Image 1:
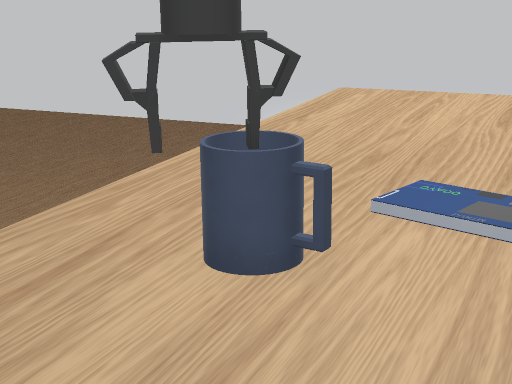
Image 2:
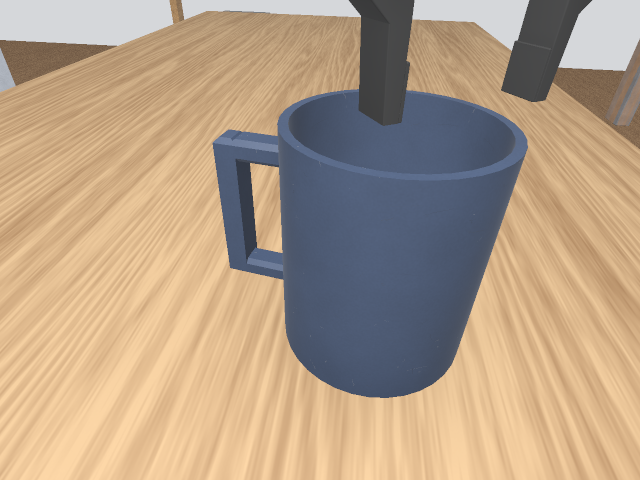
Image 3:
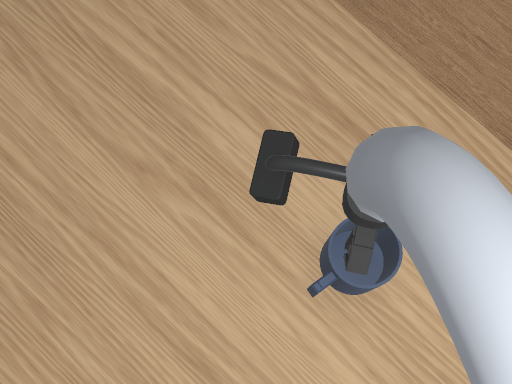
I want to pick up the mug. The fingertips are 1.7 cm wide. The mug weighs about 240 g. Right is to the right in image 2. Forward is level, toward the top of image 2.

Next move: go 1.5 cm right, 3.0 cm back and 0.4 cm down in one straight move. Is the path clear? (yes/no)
yes
